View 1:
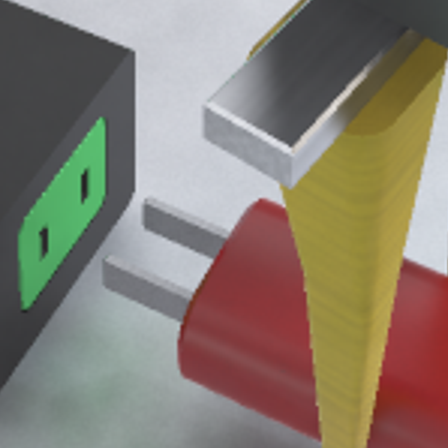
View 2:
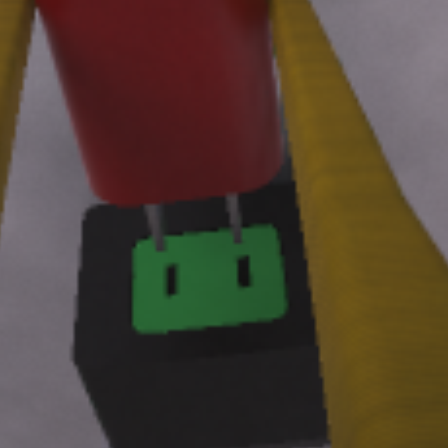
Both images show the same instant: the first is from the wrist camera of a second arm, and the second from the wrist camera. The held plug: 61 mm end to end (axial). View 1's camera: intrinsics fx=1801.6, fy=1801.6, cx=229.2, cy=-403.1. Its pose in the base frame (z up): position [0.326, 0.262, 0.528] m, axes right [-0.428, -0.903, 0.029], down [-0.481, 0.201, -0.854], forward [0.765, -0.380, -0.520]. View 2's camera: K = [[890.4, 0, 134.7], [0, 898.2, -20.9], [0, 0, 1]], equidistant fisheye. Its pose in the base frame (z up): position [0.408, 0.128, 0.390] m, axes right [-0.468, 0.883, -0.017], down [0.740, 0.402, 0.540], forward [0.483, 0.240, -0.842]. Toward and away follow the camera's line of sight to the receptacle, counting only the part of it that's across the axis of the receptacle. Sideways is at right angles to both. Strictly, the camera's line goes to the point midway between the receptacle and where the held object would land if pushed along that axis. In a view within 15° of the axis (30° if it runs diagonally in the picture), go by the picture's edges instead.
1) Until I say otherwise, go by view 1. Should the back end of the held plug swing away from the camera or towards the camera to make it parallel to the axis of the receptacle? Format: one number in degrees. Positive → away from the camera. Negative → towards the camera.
0
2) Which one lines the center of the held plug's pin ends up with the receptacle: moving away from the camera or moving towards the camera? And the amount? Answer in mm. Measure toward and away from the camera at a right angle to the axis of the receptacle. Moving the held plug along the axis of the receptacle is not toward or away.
towards, 0.1 mm
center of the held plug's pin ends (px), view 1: [125, 240]
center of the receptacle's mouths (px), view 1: [64, 213]
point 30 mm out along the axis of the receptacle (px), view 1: [231, 287]
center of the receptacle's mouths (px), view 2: [207, 276]
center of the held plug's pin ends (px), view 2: [199, 234]
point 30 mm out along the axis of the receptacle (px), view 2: [184, 154]
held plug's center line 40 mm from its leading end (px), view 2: [161, 42]
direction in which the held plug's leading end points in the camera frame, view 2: [0.17, 0.83, 0.52]
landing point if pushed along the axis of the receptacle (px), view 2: [207, 275]
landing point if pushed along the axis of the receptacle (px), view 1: [65, 213]
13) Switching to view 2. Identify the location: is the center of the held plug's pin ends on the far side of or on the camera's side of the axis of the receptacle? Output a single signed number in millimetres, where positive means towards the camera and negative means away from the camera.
-0.1
